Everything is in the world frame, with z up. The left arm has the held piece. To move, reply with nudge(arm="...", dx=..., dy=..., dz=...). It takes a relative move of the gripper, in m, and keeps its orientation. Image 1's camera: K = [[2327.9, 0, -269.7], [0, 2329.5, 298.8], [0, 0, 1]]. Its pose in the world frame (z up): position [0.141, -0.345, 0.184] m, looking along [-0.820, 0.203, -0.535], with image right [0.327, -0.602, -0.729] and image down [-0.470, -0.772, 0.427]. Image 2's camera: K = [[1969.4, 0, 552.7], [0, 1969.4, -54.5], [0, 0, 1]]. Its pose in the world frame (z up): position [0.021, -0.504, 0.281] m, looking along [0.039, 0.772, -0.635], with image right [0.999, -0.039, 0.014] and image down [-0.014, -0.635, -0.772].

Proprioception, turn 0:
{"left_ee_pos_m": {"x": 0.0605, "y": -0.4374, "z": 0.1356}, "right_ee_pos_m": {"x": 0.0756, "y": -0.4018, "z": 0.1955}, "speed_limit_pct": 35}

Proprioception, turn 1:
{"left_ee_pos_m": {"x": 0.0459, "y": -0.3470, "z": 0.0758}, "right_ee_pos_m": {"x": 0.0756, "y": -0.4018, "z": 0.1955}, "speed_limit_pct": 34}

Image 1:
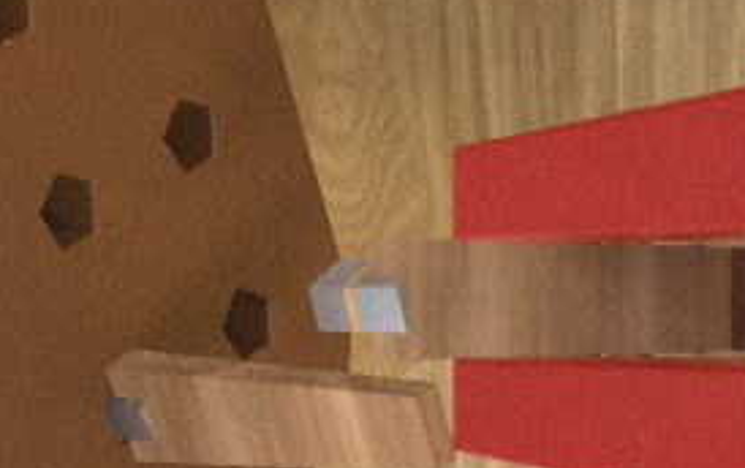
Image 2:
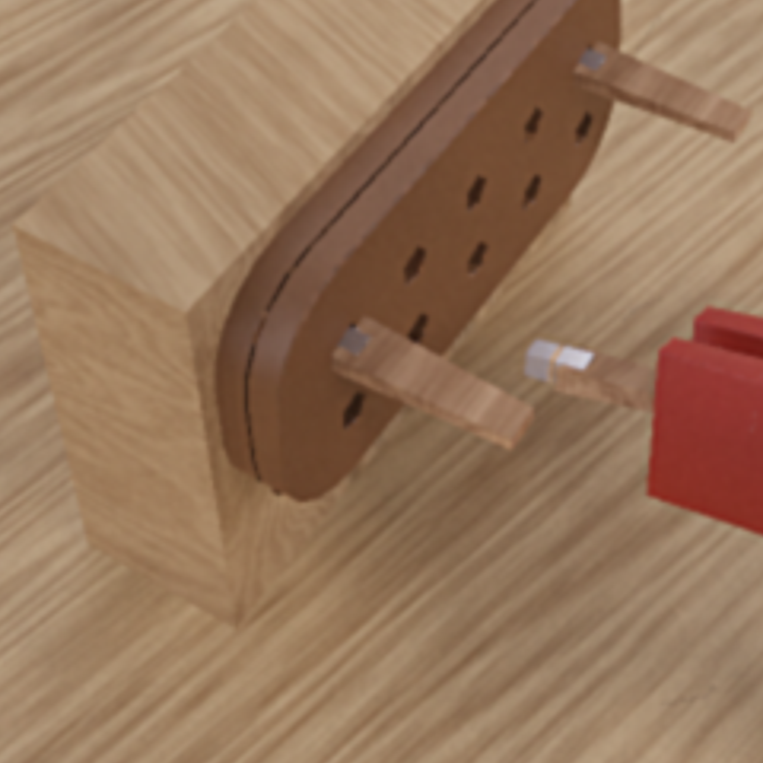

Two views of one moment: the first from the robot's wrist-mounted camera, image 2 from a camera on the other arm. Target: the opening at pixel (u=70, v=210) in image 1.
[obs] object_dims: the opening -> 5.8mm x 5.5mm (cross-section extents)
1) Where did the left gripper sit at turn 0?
{"x": 0.0605, "y": -0.4374, "z": 0.1356}
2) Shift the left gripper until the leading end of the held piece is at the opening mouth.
nudge(arm="left", dx=-0.0158, dy=0.0176, dz=-0.0009)
